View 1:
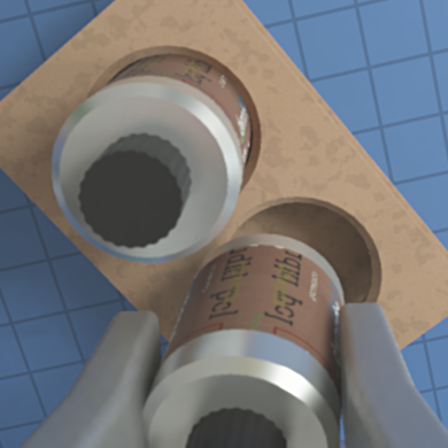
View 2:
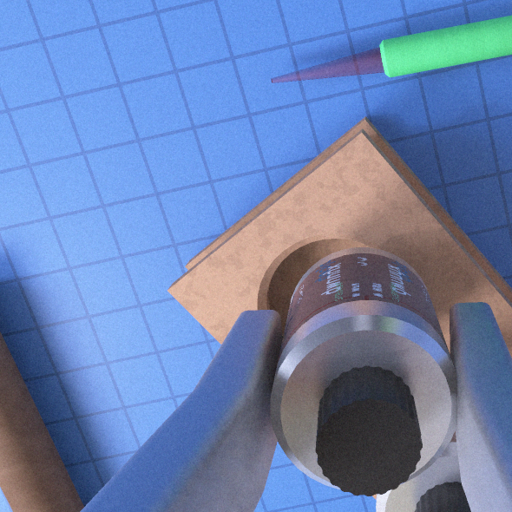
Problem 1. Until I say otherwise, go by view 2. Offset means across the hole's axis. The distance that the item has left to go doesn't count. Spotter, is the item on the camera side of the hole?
Yes

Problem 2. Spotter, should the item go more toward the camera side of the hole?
No

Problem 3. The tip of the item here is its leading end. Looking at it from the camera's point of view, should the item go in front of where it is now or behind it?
behind

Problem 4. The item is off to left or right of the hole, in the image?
Right

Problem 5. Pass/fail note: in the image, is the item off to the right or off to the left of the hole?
Off to the right

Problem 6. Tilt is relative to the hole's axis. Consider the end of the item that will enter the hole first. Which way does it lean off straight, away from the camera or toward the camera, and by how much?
Away from the camera, 7°

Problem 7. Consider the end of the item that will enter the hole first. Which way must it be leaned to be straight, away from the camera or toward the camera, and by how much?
Toward the camera, 7°

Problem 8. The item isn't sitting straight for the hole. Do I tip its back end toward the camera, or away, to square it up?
Away

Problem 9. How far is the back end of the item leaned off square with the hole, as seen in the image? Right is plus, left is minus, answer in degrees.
4°

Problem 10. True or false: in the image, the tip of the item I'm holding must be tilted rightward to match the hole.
True
